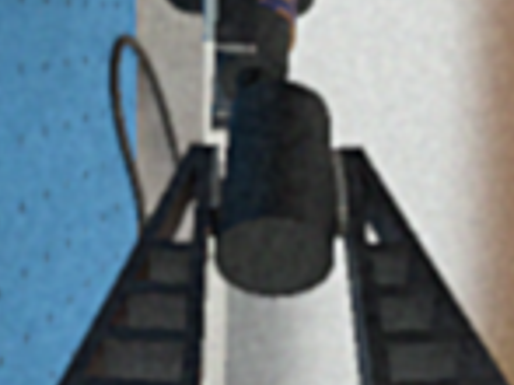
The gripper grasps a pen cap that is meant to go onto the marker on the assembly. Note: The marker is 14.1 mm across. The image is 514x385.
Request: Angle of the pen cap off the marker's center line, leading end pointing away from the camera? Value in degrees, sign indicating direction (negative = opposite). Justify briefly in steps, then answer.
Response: If it were straight, the pen cap would be seen about 38° from end-on
It's seen about 40° from end-on
Its rear end leans 40 - 38 = 2° further from the camera, so its leading end points nearer to the camera
So: -2
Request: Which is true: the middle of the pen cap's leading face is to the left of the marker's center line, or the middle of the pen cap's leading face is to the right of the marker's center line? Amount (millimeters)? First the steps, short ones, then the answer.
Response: Leading end at [279, 118], marker at [252, 115]
Gap along the axis ≈ 0.5 mm
Pushed straight on, it lands at [279, 116]
Its miss has a component of 26.8 px to the right
Scale that way ≈ 5.8 px/mm
Offset = 26.8 / 5.8 = 4.6 mm
So: 4.6 mm right
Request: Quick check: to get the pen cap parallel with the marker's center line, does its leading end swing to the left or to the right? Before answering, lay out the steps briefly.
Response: Leading end at [279, 118]
30 mm back along its center line: [274, 247]
If it were straight, that would be at [281, 243]
The difference has a component of 6.4 px to the left
At about 6.88 px/mm, that's 6.4 / 6.88 = 0.9 mm
Its rear end leans asin(0.9 / 30) = 2° that way, so its leading end points to the right
So: Left
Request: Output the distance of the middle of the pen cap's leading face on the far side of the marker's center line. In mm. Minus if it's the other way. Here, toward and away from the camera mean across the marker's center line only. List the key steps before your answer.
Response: Leading end at [279, 118], marker at [252, 115]
Gap along the axis ≈ 0.5 mm
Pushed straight on, it lands at [279, 116]
Its miss has a component of 1.0 px further from the camera
Scale that way ≈ 4.54 px/mm
Offset = 1.0 / 4.54 = 0.2 mm
So: 0.2
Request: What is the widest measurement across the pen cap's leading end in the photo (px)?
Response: 103
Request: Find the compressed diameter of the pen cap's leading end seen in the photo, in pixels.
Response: 78
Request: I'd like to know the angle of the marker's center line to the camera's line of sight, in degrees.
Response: 38
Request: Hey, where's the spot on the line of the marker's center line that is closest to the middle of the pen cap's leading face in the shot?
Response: [252, 117]
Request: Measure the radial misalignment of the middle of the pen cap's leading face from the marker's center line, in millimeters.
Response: 4.6
